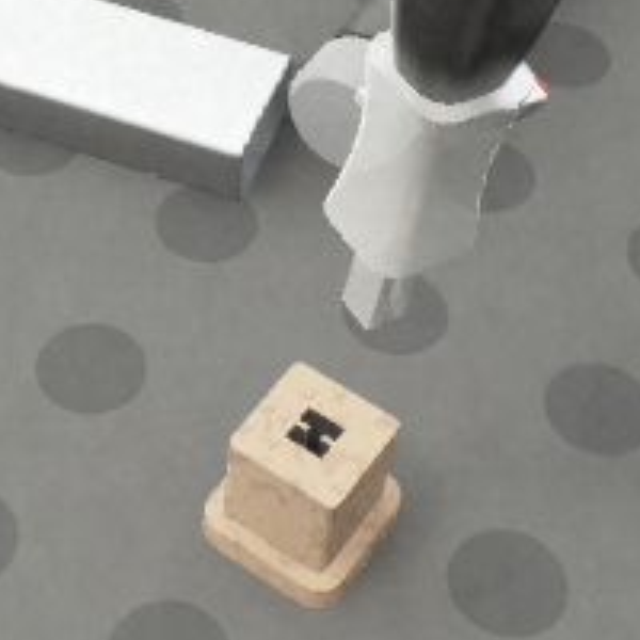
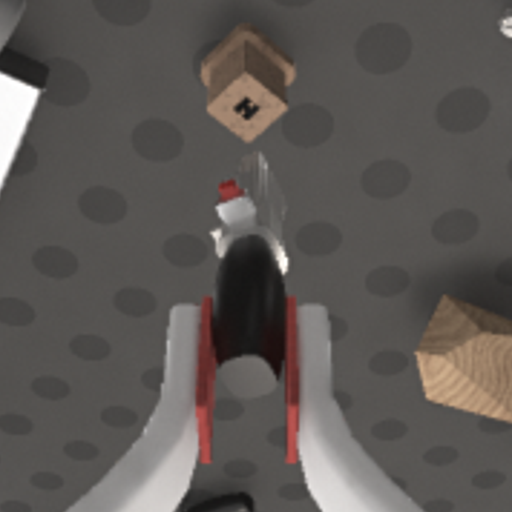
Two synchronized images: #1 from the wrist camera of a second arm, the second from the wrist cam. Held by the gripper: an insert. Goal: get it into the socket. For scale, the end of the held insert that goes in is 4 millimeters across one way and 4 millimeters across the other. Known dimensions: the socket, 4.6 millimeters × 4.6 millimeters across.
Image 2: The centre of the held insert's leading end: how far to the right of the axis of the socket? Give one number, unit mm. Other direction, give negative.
1.9
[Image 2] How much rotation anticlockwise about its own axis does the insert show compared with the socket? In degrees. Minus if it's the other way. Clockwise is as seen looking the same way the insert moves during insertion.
-22.9
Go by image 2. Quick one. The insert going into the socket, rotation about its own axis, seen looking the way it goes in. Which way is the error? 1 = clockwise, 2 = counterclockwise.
1
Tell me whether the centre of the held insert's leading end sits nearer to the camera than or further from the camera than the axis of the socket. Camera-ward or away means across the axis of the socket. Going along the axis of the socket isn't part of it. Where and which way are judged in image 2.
Nearer
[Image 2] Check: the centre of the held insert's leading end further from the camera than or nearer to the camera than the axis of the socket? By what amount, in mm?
Nearer, 2.7 mm
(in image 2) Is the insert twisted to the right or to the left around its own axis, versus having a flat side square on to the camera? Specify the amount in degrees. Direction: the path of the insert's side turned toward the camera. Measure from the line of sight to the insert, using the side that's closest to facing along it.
Unclear from this view: somewhere between 31.0 degrees left and 12.0 degrees right. A closer look or another angle would help.
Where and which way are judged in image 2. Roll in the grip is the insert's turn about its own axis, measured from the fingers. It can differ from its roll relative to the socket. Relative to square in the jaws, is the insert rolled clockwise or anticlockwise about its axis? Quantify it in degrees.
Anticlockwise, 23.5 degrees
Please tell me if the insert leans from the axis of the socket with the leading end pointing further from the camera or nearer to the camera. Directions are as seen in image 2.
Further
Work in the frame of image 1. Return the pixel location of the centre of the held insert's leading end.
(370, 312)
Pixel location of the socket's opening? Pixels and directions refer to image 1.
(315, 432)
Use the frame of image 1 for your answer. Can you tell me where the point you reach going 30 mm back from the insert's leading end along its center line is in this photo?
(449, 72)
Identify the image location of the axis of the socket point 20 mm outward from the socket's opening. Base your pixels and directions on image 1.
(335, 313)
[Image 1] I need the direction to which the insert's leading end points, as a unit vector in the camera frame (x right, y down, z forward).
[-0.12, 0.64, 0.76]
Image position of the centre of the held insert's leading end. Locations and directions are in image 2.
(254, 160)
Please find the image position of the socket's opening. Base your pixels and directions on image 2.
(246, 108)
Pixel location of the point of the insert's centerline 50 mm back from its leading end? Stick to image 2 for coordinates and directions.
(249, 331)
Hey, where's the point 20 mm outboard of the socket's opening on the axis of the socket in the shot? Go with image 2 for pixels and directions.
(245, 164)
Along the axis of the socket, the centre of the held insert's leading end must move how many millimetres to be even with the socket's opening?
22.3 mm
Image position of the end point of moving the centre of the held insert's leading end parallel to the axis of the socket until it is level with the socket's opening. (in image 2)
(255, 98)
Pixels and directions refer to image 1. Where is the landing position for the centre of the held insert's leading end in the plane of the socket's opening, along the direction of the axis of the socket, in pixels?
(344, 446)
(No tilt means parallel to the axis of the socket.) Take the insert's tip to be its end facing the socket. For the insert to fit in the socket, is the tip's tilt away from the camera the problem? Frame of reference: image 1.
No
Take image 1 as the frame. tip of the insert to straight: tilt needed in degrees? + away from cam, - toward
+2.1°
